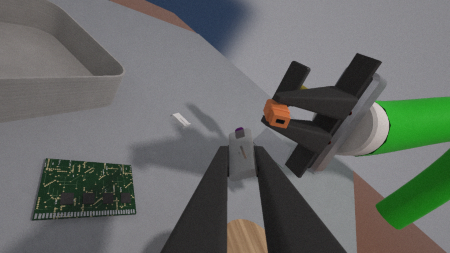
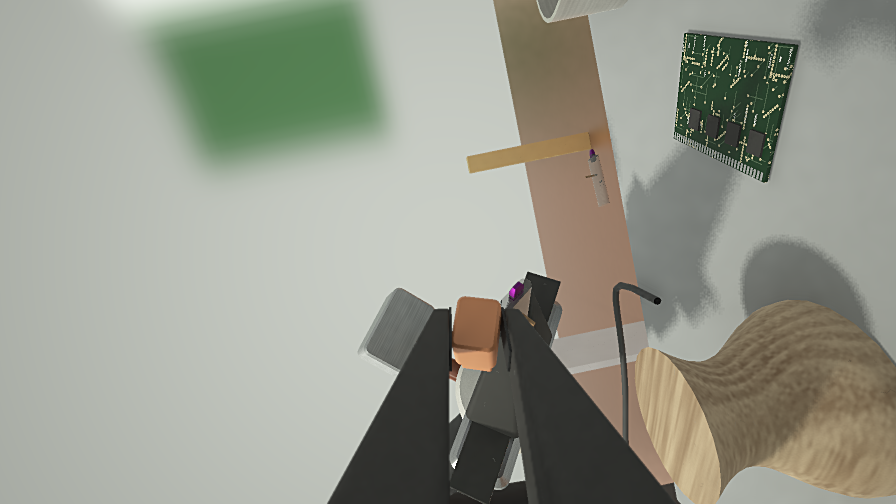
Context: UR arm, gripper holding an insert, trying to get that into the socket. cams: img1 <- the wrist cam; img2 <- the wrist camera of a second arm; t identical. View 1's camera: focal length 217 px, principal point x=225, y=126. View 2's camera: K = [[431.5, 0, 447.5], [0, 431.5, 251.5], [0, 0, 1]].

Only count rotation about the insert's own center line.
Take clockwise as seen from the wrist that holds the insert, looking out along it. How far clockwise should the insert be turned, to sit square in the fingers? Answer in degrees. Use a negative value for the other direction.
20.2
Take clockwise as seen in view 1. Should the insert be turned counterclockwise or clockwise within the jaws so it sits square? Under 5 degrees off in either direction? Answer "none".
Clockwise
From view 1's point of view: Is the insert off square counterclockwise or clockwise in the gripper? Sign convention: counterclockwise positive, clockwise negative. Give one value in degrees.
20.2
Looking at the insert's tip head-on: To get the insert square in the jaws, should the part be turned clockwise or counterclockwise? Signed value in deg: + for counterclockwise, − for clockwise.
20.2
